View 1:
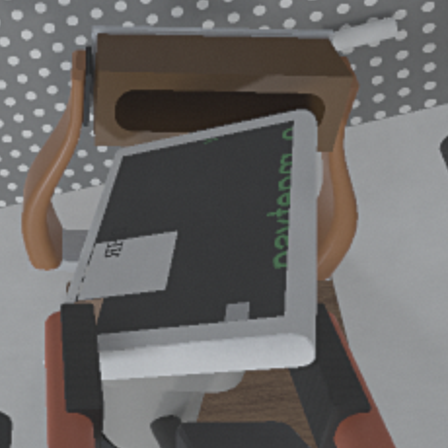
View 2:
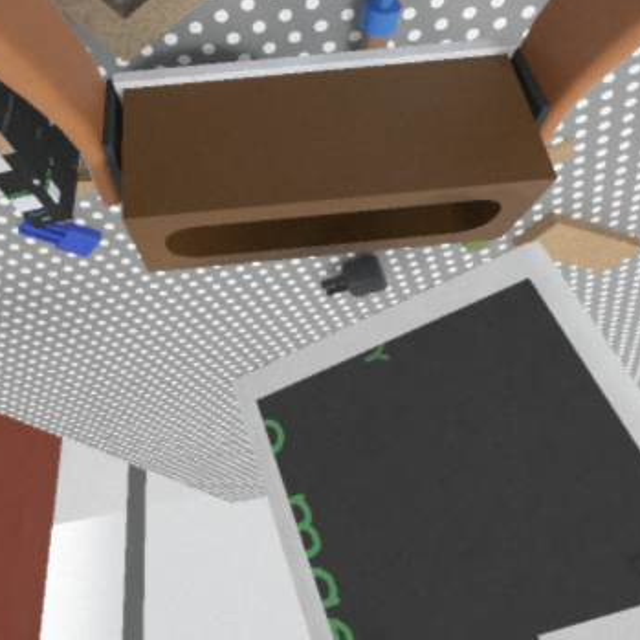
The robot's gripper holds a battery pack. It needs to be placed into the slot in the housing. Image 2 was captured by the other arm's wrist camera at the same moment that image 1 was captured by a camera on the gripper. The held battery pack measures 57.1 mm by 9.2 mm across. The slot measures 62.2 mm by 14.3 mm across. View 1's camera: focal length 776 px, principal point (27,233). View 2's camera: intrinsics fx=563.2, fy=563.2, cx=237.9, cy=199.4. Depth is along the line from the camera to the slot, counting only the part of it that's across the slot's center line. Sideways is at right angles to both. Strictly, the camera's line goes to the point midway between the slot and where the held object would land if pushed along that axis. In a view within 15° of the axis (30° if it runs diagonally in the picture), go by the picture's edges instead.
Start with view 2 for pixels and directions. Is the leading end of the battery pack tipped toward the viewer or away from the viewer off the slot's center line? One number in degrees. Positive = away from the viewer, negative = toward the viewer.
1

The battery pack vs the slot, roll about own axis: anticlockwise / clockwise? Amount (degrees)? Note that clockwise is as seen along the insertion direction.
24° anticlockwise

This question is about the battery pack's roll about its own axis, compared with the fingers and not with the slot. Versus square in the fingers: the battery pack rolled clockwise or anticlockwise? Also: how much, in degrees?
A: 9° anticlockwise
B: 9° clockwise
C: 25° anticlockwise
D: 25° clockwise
C

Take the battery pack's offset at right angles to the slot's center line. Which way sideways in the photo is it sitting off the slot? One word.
right

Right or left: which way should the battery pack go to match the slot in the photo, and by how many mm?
Left, 5 mm

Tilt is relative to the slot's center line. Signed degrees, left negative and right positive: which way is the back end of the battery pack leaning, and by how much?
+13°
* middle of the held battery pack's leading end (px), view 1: (210,143)
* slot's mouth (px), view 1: (218,112)
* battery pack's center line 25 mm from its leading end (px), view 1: (200,195)
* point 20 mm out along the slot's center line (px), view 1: (229,147)
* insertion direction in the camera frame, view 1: [0.05, -0.61, 0.79]
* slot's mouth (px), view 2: (332,230)
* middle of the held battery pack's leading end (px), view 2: (376,319)
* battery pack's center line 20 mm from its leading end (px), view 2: (432,438)
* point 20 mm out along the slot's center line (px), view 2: (351,337)
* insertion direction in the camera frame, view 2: [-0.09, -0.88, 0.47]
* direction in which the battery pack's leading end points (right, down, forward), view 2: [-0.31, -0.81, 0.50]
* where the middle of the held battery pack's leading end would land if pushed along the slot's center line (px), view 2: (357,227)
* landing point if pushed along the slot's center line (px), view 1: (202,113)
